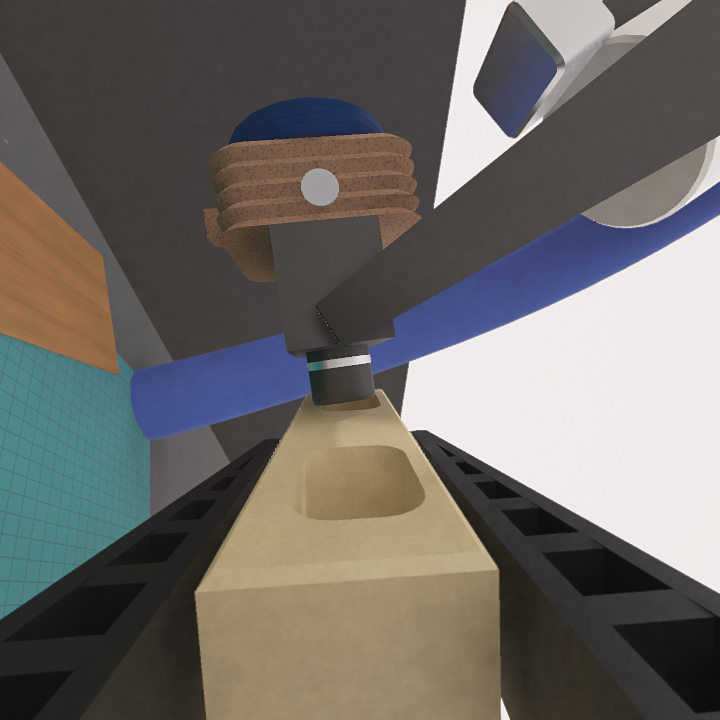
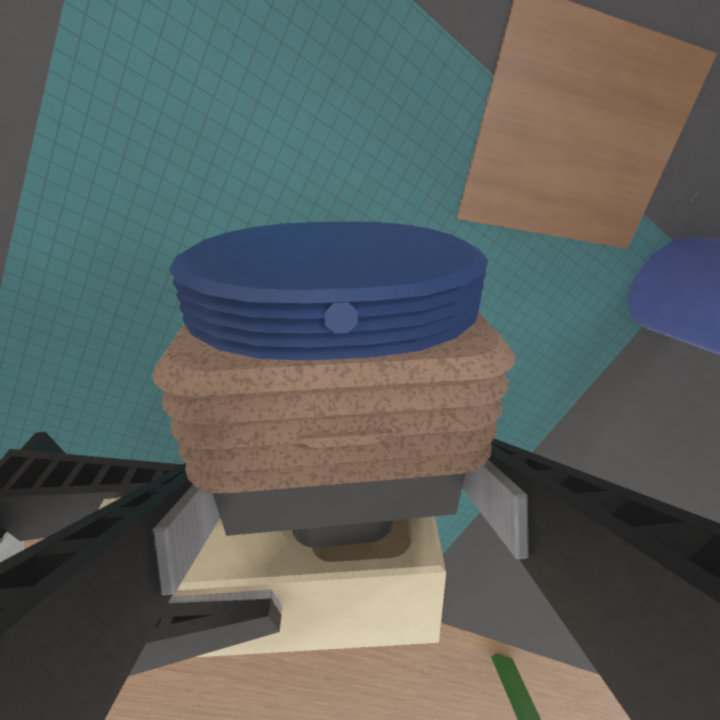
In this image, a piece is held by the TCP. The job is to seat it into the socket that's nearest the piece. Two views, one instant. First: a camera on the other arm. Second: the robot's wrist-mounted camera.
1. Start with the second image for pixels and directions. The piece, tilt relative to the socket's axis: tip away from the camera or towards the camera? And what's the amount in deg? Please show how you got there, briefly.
If it were straight, the piece would be seen about 31° from end-on
It's seen about 35° from end-on
Its back end leans 35 - 31 = 4° away from the camera, so its tip points towards the camera
So: 4° towards
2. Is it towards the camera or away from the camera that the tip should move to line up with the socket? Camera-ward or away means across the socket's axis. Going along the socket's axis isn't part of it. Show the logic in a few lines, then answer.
The second image: tip at (342, 516), socket at (360, 526)
The first image: tip at (342, 398), socket at (350, 400)
Let g be the gap along the axis, d the offset away from the second image's camera, and s the offset to the right in the second image
s ≈ -5.0 mm
In the second image it looks 3.8 mm out along the axis: 0.49 g + 0.87 d + 0.04 s = 3.8
In the first image it looks 0.9 mm out along the axis: 0.98 g - 0.04 d + 0.19 s = 0.9
Solving: g = 2.0 mm, d = 3.5 mm
So: Towards
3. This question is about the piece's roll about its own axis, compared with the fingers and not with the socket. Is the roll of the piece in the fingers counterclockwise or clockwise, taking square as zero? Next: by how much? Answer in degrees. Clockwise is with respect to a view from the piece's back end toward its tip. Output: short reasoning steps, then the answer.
Across its tip, its midline runs from (295, 520) to (388, 512)
Square in the fingers, that would run from (295, 519) to (388, 513)
So it's rolled about 1° counterclockwise
So: 1° counterclockwise
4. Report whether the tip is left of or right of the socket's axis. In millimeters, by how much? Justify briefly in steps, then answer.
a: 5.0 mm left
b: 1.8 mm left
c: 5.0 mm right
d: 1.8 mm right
Tip at (342, 516), socket at (360, 526)
Gap along the axis ≈ 2.0 mm
Pushed straight in, it lands at (343, 519)
Its miss has a component of 16.3 px left
Scale that way ≈ 3.27 px/mm
Offset = 16.3 / 3.27 = 5.0 mm
So: a
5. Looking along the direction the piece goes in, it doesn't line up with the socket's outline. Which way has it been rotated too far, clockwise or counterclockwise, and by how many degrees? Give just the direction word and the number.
counterclockwise 5
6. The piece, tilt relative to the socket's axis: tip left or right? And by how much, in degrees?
6° left
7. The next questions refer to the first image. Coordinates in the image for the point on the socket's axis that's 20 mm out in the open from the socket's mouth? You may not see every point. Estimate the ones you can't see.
(347, 343)
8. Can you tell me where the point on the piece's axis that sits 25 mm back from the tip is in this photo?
(332, 324)
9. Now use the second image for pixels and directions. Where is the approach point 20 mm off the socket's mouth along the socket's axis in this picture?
(354, 487)
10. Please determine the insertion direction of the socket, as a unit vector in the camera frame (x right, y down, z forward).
[0.09, 0.80, 0.60]
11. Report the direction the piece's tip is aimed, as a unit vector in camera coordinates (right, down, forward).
[0.00, 0.85, 0.52]
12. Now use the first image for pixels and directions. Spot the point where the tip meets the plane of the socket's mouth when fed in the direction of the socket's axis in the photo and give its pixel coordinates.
(343, 404)
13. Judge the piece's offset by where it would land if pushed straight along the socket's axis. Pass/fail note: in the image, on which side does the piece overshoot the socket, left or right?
Left
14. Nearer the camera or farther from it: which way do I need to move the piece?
Farther from it.
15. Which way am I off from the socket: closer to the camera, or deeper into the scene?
Closer to the camera.
